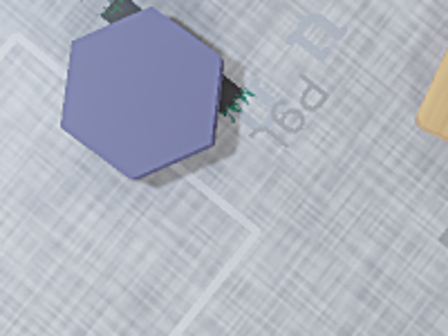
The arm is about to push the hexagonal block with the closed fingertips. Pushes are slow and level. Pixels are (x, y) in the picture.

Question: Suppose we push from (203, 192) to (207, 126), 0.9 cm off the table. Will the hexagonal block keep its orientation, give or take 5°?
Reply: No
